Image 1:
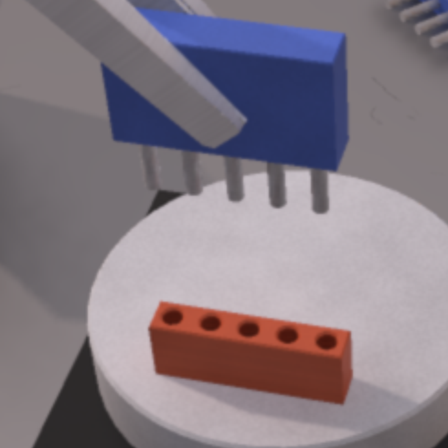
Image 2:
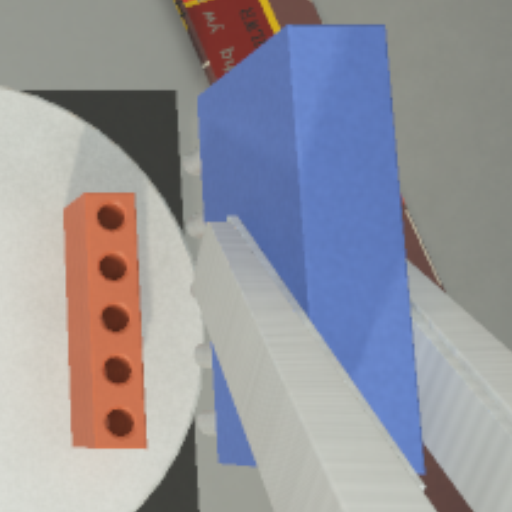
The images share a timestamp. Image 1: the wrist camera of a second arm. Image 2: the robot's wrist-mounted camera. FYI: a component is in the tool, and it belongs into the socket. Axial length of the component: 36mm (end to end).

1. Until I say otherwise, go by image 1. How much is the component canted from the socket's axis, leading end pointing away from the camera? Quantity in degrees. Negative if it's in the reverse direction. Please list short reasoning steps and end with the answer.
Leading end at (236, 196)
30 mm back along its center line: (223, 63)
If it were straight, that would be at (223, 63)
The difference has a component of 0.0 px away from the camera
At about 3.51 px/mm, that's 0.0 / 3.51 = 0.0 mm
Its tail end leans asin(0.0 / 30) = 0° that way
Answer: 0
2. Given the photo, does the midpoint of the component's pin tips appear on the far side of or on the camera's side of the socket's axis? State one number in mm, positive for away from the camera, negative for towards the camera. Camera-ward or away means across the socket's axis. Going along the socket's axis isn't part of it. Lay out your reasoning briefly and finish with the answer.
Image 1: leading end at (236, 196), socket at (249, 328)
Image 2: leading end at (202, 290), socket at (116, 317)
Let g be the gap along the axis, d the offset away from image 1's camera, and s the offset to the right in image 1
s ≈ -0.1 mm
In image 1 it looks 24.3 mm out along the axis: 0.7 g + 0.71 d = 24.3
In image 2 it looks 10.7 mm out along the axis: 0.3 g - 0.95 d - 0.02 s = 10.7
Solving: g = 34.9 mm, d = -0.2 mm
Answer: -0.2
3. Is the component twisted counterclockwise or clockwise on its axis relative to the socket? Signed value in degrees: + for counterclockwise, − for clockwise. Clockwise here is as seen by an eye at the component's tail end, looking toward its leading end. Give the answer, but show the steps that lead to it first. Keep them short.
Across its leading end, its midline runs from (145, 183) to (328, 209)
Matched to the socket, that would run from (145, 183) to (328, 209)
So it's rolled about 0°
Answer: 0
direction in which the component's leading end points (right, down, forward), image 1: [0.02, 0.70, 0.71]
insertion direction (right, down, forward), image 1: [0.02, 0.70, 0.71]
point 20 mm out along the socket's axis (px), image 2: (160, 303)
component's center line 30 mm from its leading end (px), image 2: (322, 251)
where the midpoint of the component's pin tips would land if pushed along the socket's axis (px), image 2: (117, 318)
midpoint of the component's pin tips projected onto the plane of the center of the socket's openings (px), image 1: (248, 328)
